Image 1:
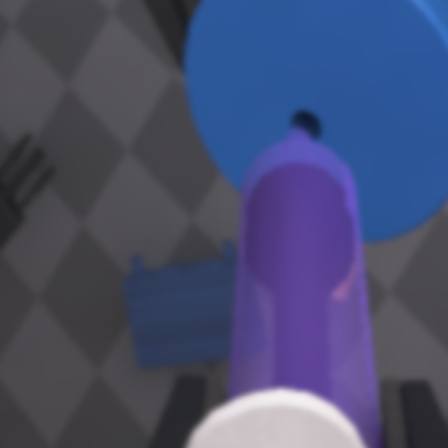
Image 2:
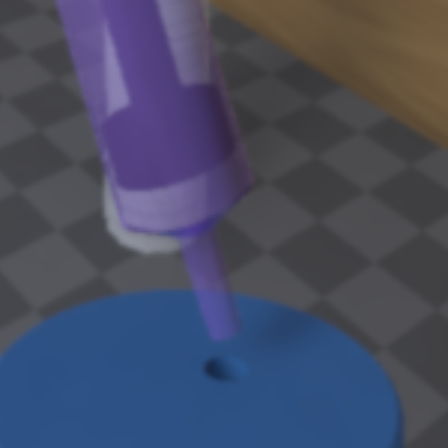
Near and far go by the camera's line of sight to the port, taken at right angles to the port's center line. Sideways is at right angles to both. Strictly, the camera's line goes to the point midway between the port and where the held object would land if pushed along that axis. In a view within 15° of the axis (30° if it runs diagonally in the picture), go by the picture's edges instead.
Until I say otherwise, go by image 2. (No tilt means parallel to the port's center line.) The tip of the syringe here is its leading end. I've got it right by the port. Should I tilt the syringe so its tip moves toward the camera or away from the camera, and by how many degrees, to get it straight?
Tip away from the camera, 2°

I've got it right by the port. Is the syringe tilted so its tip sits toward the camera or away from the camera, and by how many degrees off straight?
Tip toward the camera, 2°

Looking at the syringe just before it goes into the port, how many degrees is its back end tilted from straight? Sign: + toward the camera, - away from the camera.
-2°

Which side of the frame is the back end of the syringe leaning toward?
Left
